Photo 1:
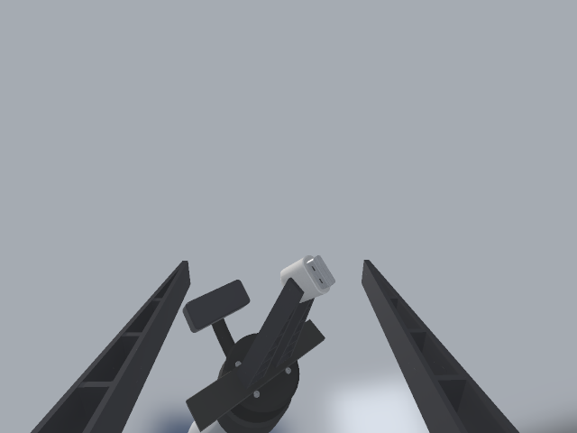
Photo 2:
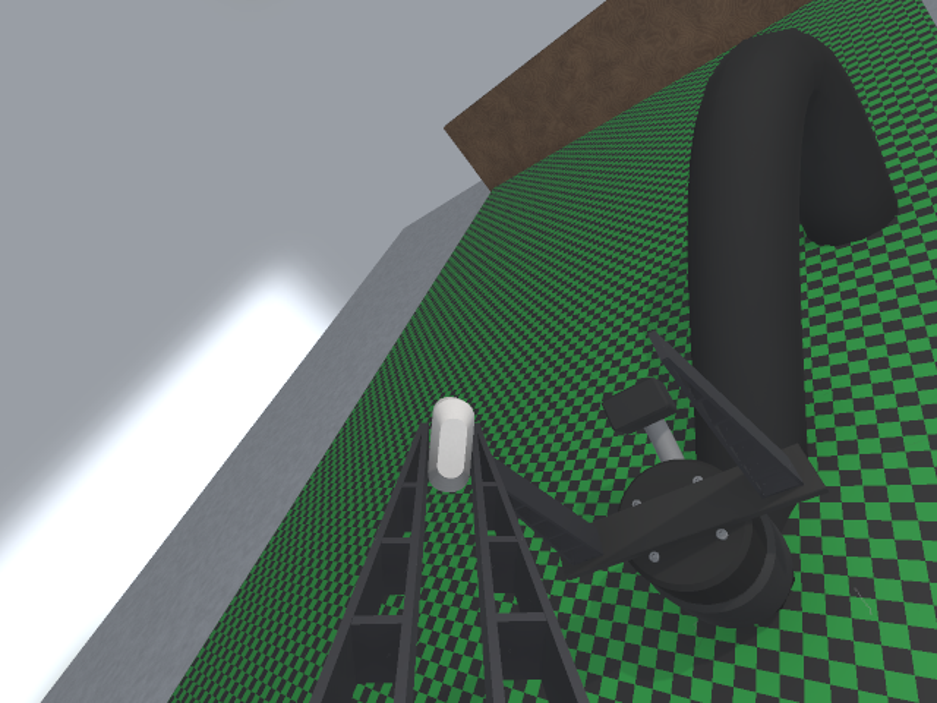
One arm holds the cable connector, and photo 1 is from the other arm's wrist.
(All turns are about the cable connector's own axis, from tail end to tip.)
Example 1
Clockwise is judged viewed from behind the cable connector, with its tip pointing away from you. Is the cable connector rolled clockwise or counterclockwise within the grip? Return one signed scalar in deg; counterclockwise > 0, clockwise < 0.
-5

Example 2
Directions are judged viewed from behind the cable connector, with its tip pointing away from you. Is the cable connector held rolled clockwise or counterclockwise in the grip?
Clockwise

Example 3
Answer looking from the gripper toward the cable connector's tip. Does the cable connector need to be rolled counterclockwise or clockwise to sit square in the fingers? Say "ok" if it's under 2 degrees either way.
Counterclockwise
